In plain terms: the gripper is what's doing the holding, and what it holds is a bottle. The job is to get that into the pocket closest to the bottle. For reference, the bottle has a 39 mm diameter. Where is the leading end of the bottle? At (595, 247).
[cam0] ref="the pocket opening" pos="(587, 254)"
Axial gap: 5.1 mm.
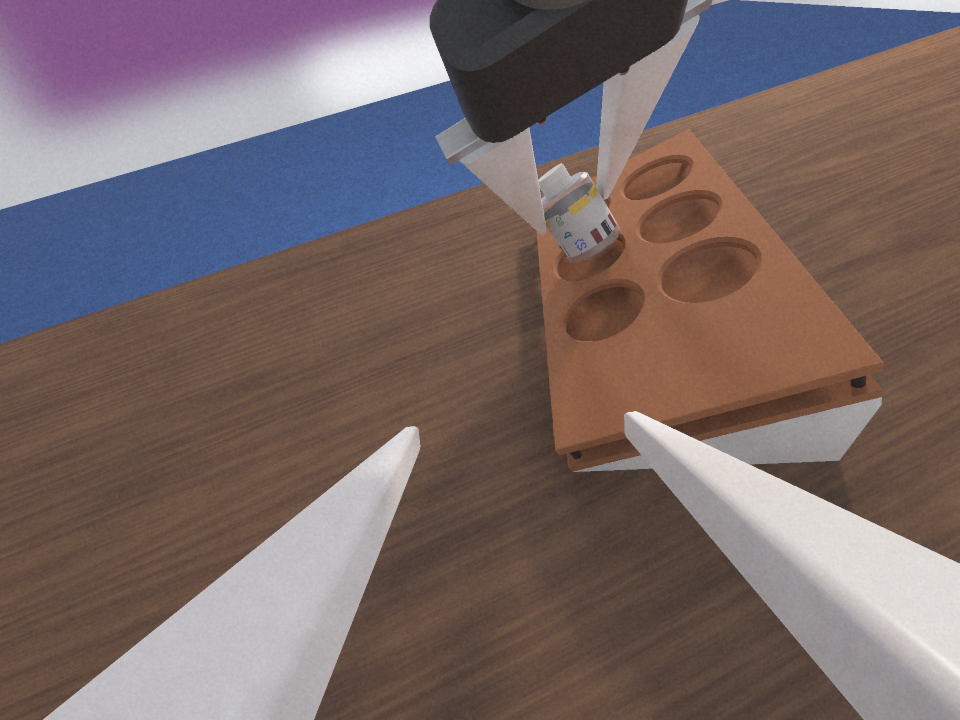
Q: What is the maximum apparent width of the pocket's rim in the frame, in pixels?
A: 73 px
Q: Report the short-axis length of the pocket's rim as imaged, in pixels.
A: 38 px
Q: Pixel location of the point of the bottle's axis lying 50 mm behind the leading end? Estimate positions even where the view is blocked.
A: (555, 183)
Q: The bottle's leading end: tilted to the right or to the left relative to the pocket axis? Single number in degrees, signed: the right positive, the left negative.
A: 6.8
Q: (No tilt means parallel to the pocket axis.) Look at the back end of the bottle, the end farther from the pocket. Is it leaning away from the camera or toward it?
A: Away
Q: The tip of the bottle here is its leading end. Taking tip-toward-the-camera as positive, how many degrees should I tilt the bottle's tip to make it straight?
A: -15.0 degrees
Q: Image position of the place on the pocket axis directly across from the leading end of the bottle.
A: (585, 249)
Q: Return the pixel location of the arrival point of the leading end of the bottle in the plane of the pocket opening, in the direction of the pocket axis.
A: (597, 253)
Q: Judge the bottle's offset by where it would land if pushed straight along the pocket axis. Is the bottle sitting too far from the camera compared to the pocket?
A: No
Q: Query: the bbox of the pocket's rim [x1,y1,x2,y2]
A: [555, 231, 622, 279]
